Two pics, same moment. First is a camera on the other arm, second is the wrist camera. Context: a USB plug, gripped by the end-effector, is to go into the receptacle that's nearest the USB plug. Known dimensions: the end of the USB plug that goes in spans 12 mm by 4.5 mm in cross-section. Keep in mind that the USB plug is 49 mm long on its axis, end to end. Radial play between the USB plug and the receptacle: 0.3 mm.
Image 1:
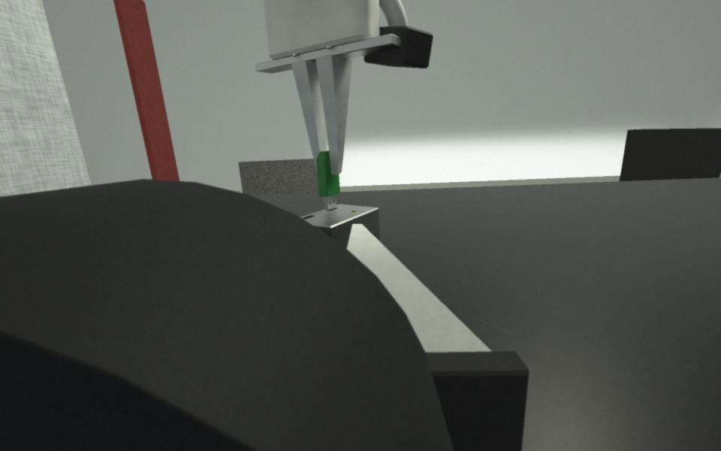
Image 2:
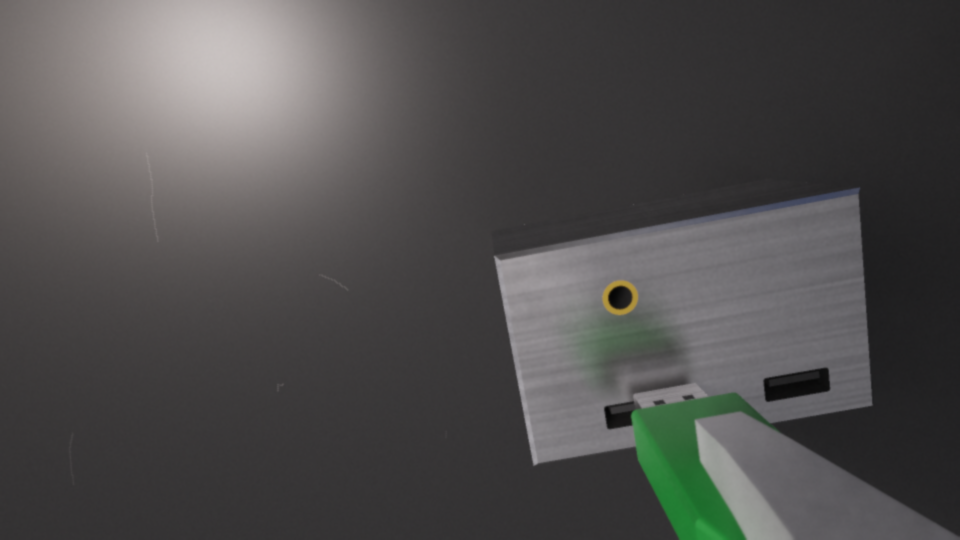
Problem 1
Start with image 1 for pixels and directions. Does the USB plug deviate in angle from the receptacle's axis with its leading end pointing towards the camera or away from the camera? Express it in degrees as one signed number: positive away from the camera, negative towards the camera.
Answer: 1
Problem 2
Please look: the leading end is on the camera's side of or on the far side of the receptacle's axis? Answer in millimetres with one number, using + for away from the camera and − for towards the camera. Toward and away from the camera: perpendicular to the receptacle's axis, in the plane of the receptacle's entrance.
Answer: -6
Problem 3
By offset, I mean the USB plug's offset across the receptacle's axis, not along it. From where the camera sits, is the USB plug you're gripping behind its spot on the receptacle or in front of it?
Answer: In front
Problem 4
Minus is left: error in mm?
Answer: -1 mm
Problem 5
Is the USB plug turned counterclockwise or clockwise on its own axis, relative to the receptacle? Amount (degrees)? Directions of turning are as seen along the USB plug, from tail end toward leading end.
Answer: 0 degrees
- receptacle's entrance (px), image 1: [332, 209]
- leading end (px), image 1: [330, 208]
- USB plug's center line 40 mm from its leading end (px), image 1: [327, 161]
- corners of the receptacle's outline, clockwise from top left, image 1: [325, 210], [334, 207], [338, 208], [329, 211]
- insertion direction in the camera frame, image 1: [0.05, 0.96, 0.27]
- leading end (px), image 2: [665, 399]
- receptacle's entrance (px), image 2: [637, 412]
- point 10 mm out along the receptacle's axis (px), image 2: [651, 436]
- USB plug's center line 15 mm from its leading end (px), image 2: [693, 435]
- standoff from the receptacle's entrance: 2 mm
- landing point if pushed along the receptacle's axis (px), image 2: [662, 394]
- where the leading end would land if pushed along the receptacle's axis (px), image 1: [330, 210]
